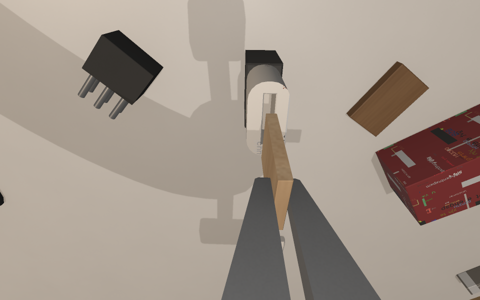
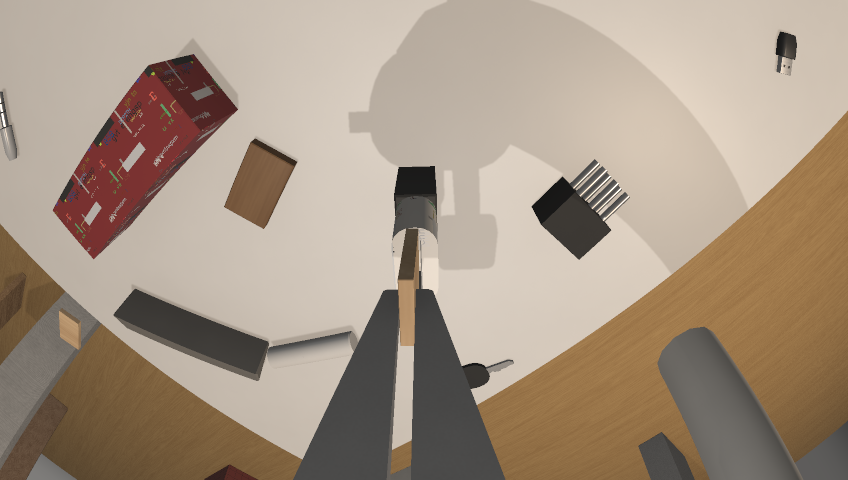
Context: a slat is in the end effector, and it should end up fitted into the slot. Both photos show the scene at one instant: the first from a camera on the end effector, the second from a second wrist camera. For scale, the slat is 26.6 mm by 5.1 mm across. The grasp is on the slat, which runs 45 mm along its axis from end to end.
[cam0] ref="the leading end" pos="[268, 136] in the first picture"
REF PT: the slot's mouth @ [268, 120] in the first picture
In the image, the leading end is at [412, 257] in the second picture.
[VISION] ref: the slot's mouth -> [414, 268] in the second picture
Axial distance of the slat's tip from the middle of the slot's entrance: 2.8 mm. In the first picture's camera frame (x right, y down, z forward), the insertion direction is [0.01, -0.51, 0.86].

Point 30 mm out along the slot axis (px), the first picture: [274, 152]
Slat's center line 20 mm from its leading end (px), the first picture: [273, 162]
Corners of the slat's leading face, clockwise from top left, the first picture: [265, 113], [276, 113], [270, 157], [261, 157]
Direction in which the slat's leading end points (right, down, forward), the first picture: [-0.01, -0.60, 0.80]
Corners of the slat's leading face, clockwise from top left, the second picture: [406, 228], [418, 228], [419, 284], [407, 284]
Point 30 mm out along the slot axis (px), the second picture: [413, 310]
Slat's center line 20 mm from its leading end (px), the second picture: [410, 279]
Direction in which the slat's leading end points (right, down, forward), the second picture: [0.02, -0.39, 0.92]
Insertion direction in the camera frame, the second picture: [0.00, -0.49, 0.87]
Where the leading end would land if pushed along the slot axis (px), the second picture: [413, 253]
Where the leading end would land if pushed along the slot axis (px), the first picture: [268, 134]

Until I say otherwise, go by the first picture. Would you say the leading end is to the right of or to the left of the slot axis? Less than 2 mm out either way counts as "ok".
ok

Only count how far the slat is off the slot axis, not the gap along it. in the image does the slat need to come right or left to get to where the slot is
right

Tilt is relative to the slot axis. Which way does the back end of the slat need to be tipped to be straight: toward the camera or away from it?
The back end needs to be tipped toward the camera.

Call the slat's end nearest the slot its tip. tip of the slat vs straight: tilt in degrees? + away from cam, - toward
-6°

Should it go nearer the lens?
Yes

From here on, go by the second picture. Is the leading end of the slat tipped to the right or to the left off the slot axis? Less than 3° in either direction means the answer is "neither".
neither

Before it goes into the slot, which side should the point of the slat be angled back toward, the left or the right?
It should be angled back toward the left.
